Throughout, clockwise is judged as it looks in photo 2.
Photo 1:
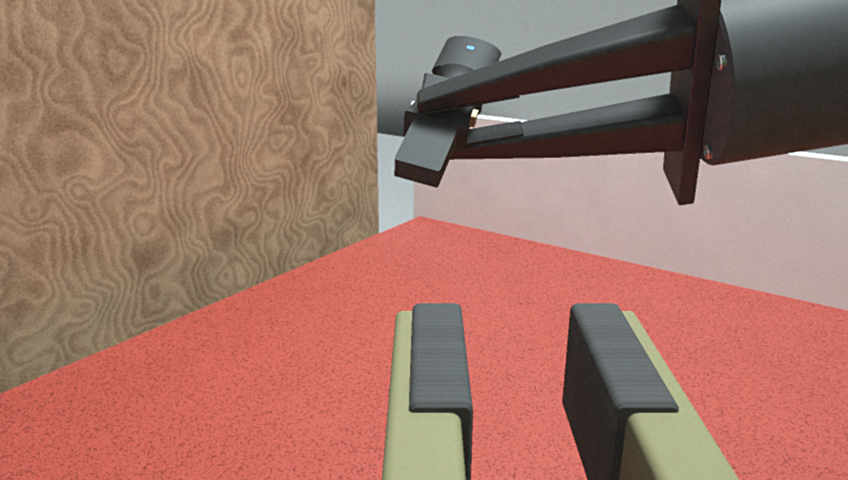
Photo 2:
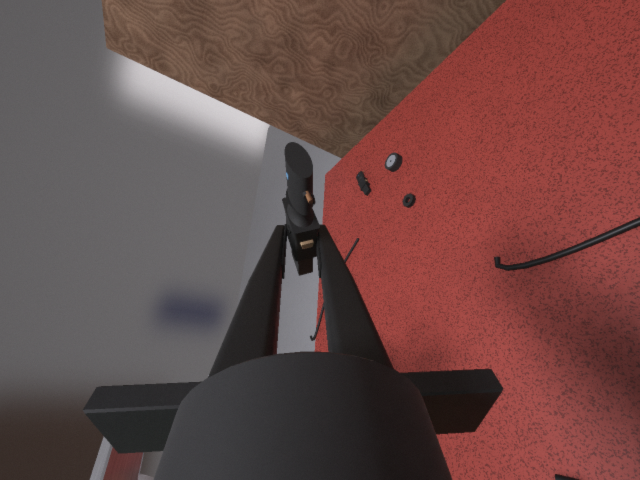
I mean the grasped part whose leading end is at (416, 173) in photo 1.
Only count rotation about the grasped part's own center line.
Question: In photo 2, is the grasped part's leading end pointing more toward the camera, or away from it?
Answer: Away
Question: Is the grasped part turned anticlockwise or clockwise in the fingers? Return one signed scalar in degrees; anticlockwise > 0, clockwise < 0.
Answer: 15
